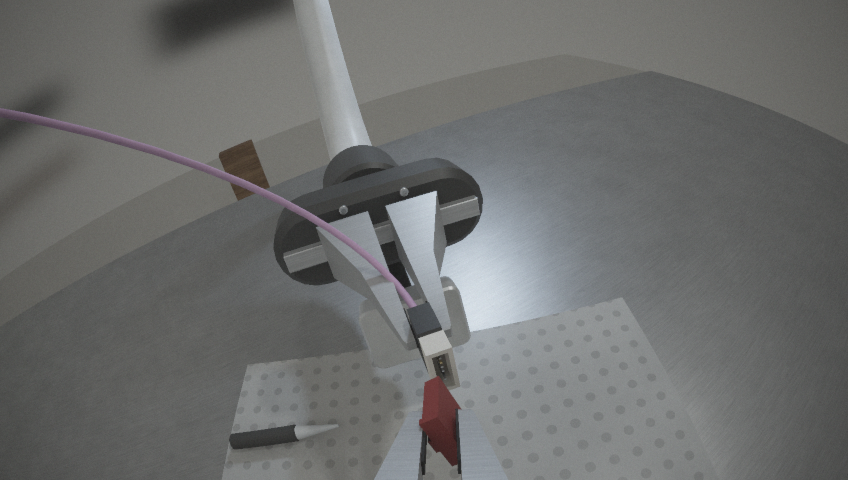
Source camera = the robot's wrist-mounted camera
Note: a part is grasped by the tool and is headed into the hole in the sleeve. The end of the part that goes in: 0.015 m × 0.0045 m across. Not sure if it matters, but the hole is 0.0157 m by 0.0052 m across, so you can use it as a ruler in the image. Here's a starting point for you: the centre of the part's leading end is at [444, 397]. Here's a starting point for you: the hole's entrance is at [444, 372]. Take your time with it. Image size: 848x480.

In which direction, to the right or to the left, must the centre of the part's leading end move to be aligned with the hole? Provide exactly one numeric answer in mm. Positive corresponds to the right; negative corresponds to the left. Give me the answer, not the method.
2.8
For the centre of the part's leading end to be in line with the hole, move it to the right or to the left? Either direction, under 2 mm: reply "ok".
right
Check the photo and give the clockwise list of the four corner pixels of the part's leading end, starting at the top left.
[424, 381], [438, 375], [464, 411], [450, 417]
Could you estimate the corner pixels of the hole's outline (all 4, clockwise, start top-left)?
[431, 358], [448, 352], [455, 385], [440, 390]
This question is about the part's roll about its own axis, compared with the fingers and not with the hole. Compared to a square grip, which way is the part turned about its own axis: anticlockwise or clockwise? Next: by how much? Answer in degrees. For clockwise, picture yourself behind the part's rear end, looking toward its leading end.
anticlockwise, 27°
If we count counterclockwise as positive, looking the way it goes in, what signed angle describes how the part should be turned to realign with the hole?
-17°
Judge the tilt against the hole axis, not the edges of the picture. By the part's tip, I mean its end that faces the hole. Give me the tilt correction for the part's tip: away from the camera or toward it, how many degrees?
Toward the camera, 18°
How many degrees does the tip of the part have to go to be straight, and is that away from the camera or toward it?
18°, toward the camera
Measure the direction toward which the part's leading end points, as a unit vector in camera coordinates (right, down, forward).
[0.04, -0.23, 0.97]
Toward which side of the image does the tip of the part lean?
Right
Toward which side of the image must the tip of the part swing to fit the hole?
Left
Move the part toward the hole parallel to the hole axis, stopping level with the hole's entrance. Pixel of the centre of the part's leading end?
[432, 368]
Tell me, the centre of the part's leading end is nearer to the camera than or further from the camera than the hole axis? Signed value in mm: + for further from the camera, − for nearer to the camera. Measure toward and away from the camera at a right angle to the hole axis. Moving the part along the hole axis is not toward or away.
-3.8
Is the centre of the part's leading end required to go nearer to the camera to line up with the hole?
no
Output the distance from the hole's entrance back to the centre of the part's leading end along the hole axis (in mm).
12.6 mm
